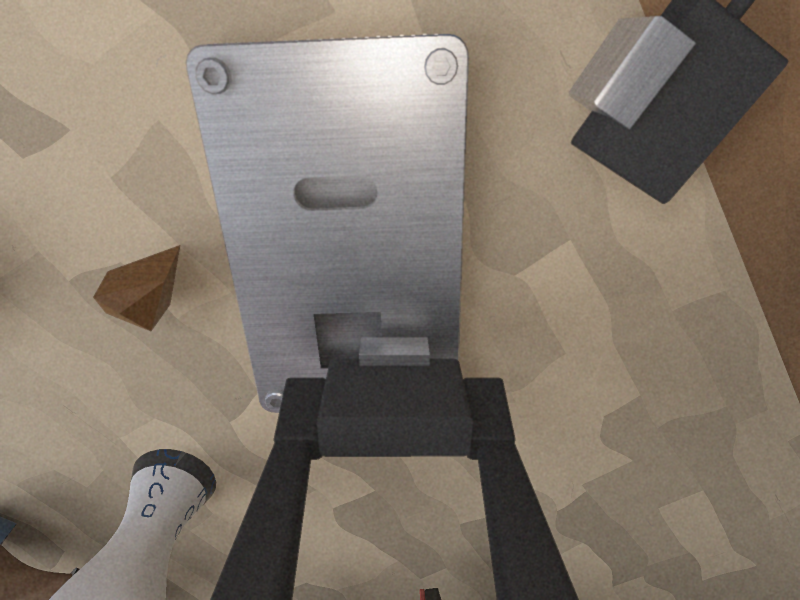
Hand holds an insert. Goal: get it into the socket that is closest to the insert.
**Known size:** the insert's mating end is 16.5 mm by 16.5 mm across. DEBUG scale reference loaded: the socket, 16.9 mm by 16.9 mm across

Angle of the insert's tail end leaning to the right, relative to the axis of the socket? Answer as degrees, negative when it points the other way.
0
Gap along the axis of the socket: 2.9 mm
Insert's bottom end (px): (394, 363)
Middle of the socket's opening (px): (349, 341)
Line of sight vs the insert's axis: 33°
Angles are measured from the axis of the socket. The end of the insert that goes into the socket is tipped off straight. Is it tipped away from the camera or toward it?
away
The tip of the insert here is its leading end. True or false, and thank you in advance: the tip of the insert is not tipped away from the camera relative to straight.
False
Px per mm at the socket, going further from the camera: 3.2
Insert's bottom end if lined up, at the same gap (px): (348, 347)
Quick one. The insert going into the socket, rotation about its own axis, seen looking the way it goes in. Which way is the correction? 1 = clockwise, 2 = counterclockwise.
2
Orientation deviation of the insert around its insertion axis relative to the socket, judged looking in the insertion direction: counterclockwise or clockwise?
clockwise
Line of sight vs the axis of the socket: 34°
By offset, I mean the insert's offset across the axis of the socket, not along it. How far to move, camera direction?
4.1 mm toward the camera.
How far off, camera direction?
4.1 mm too far from the camera.
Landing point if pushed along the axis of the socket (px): (394, 357)
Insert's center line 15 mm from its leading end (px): (394, 399)
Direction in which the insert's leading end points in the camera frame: [-0.01, -0.45, 0.90]
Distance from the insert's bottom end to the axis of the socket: 12.5 mm
